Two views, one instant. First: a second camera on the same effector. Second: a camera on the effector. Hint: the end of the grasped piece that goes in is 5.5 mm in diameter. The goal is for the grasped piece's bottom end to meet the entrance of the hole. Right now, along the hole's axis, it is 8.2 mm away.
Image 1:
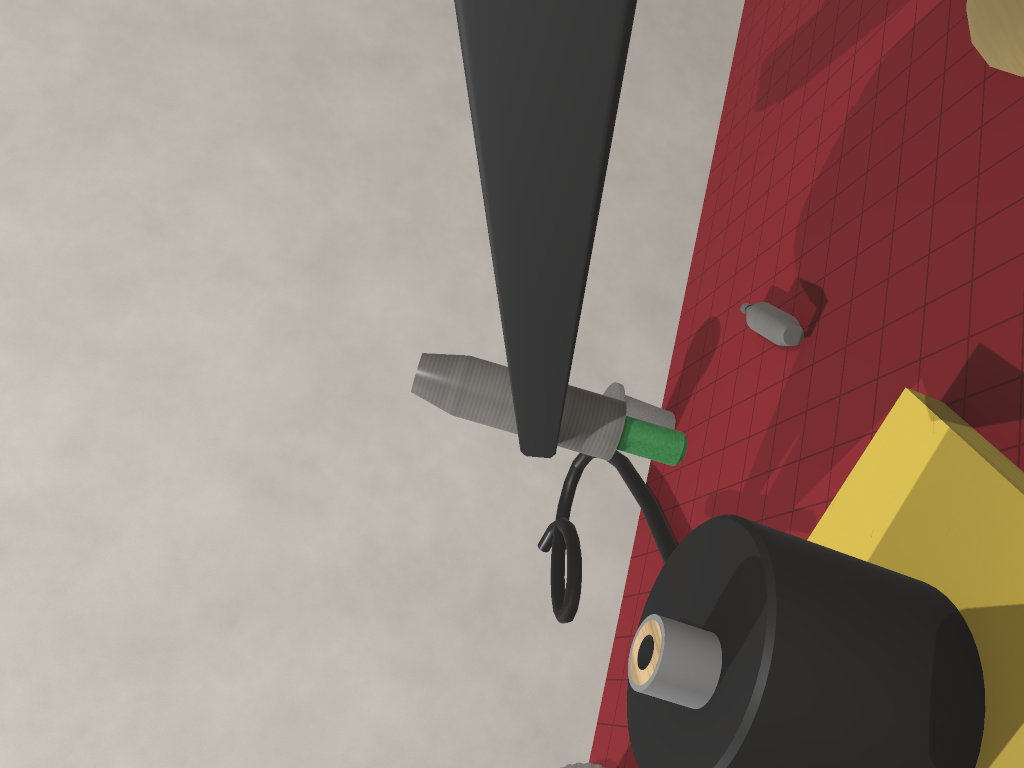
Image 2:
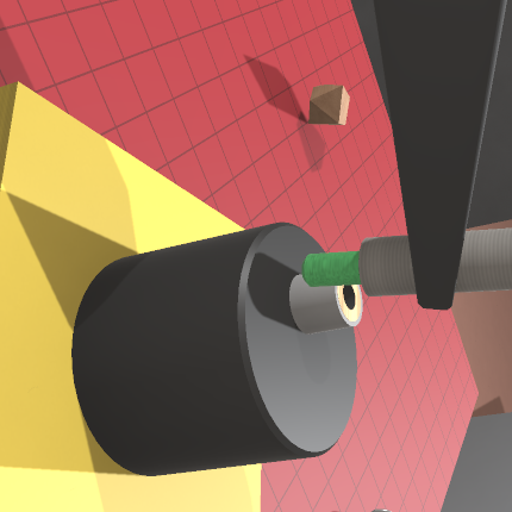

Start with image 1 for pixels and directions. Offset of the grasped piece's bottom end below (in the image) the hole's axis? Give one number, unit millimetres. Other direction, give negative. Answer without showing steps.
-32.2

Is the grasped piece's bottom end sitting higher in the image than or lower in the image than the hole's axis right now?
higher

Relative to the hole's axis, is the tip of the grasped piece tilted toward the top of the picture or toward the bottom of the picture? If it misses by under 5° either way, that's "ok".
ok

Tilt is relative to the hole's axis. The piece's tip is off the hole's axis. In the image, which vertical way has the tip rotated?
Up

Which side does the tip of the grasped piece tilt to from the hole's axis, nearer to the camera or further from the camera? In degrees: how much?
nearer, 8°

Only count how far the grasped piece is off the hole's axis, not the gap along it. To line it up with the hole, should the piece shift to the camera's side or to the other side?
the other side
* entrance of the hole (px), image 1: [645, 652]
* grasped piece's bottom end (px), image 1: [682, 450]
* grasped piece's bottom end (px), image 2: [306, 270]
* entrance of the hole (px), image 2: [349, 295]
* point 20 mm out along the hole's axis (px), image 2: [440, 278]
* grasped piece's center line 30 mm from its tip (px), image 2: [483, 260]
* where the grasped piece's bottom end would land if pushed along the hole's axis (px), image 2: [263, 279]
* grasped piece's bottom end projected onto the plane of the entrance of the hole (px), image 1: [729, 467]

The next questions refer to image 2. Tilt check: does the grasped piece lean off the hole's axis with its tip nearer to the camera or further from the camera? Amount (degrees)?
nearer, 4°
